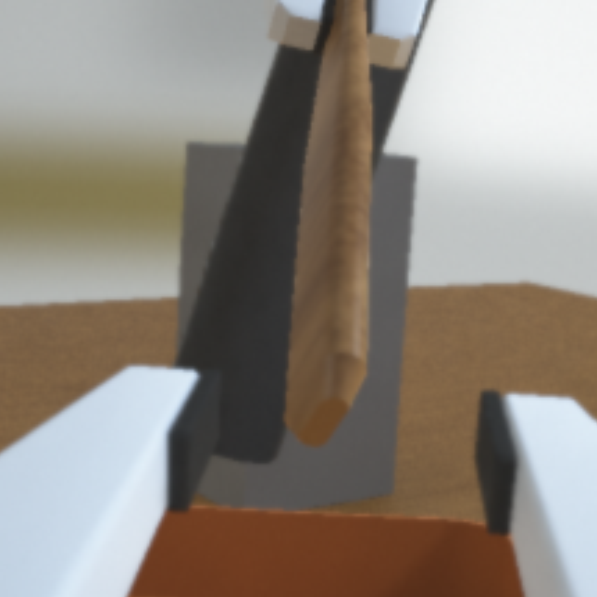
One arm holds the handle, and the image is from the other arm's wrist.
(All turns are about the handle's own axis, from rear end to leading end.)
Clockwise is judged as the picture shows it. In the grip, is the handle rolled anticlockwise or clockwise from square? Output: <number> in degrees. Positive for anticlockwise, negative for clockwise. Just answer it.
-10

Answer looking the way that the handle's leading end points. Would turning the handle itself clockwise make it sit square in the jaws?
yes

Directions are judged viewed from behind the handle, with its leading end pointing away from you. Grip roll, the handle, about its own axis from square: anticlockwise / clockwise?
anticlockwise
